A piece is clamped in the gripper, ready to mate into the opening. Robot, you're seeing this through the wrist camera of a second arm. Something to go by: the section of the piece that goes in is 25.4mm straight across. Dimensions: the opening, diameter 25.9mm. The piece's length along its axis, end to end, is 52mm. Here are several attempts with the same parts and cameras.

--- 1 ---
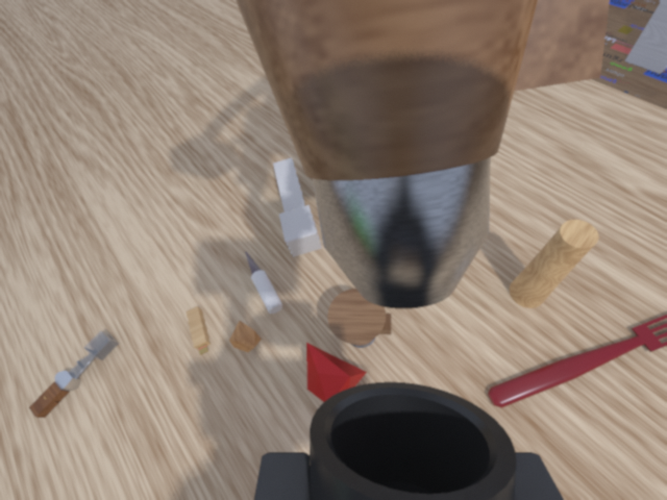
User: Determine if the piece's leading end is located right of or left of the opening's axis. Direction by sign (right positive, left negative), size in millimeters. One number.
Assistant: -0.7
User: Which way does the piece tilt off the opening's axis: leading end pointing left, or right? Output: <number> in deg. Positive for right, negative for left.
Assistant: 4.8
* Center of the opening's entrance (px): [406, 428]
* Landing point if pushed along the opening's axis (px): [402, 420]
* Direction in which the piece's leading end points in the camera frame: [0.14, 0.92, 0.36]

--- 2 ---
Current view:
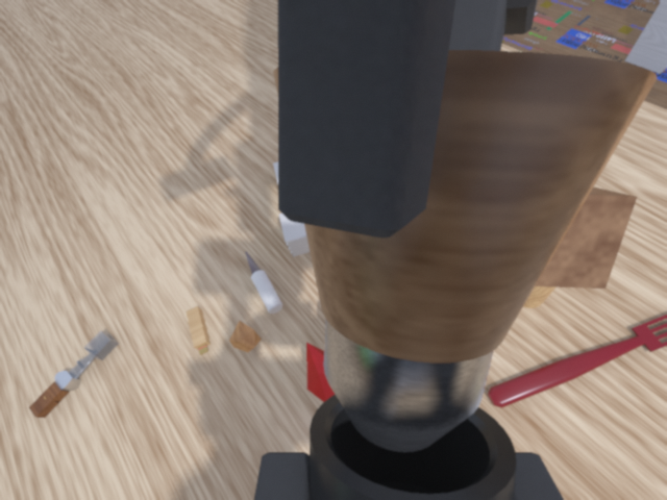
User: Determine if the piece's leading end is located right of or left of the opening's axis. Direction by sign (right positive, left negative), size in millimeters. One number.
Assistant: -2.1
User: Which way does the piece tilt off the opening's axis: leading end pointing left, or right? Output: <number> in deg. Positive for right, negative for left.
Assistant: -5.5
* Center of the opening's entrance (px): [406, 428]
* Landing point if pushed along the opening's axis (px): [394, 422]
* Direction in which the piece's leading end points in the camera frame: [-0.05, 0.94, 0.34]

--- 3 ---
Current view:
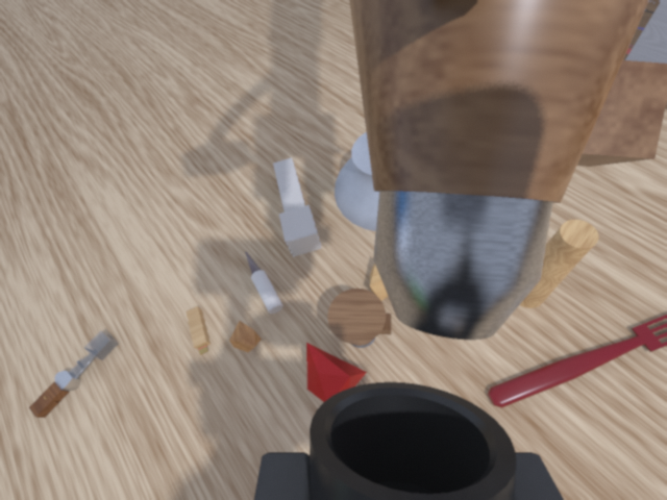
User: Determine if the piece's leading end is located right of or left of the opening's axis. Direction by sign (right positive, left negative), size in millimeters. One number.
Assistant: 5.5
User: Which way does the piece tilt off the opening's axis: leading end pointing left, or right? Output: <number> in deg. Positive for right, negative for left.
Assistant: -4.6
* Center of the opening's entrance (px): [406, 428]
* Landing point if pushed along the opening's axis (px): [440, 423]
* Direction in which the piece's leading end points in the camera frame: [-0.07, 0.99, 0.15]

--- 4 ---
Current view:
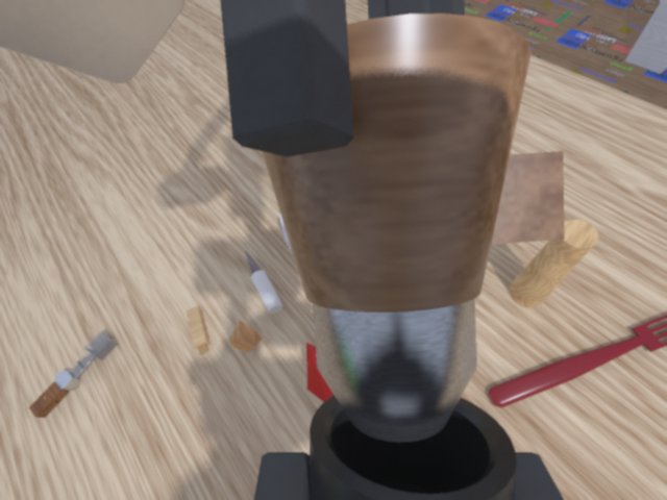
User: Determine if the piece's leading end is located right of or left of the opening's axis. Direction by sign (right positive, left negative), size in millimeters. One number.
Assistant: -1.7
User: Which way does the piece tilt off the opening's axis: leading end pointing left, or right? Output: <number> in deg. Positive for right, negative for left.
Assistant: 4.2
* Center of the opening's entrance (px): [406, 428]
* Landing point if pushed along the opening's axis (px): [396, 430]
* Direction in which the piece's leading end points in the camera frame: [0.07, 0.99, 0.08]

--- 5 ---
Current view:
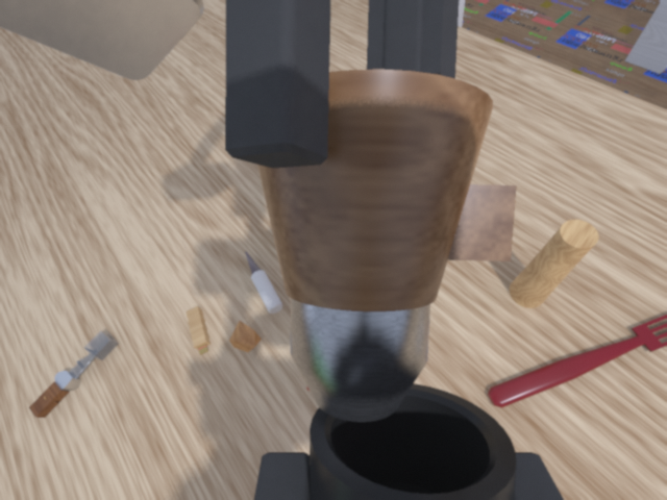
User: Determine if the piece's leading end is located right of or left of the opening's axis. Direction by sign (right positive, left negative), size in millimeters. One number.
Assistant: -9.0
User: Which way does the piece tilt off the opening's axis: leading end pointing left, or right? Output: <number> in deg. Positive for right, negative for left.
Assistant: -1.2
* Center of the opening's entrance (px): [406, 428]
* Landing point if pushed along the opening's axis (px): [356, 404]
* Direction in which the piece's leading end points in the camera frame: [-0.02, 0.99, 0.11]
